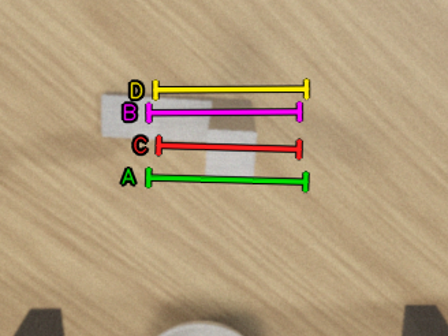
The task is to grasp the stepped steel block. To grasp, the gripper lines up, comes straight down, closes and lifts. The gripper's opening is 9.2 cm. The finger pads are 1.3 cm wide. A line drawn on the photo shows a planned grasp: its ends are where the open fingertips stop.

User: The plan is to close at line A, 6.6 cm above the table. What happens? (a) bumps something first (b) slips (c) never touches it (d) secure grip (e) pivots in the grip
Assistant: d
